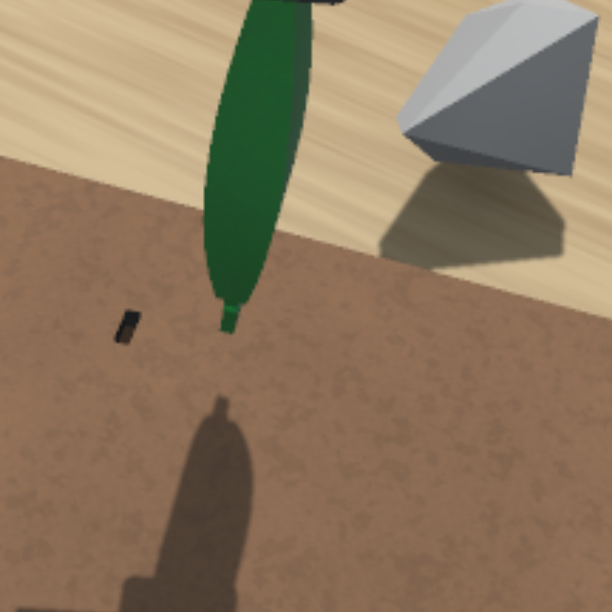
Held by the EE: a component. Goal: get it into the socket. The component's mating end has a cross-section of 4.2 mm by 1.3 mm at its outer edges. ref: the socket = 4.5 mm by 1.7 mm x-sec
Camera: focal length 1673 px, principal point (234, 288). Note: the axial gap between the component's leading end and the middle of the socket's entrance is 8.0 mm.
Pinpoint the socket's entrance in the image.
(127, 327)

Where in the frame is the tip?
(231, 318)

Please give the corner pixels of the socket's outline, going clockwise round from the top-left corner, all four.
(126, 308), (142, 313), (128, 345), (112, 341)

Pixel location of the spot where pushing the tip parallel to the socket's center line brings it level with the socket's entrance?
(224, 369)

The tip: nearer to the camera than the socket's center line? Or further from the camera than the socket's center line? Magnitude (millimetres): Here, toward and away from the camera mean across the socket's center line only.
nearer, 4 mm

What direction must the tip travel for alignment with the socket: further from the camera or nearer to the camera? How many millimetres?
further, 4 mm

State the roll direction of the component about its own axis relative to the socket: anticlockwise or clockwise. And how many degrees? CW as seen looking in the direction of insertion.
anticlockwise, 3 degrees

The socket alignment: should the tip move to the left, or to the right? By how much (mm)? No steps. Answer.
left, 10 mm

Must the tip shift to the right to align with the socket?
no

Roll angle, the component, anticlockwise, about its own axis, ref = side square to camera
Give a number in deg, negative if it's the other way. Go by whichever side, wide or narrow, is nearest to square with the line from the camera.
-6

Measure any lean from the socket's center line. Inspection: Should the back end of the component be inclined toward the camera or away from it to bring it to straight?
The back end should be inclined 3° toward the camera.

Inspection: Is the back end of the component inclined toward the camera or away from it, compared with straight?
The back end is inclined 3° away from the camera.

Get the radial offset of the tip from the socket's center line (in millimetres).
11 mm
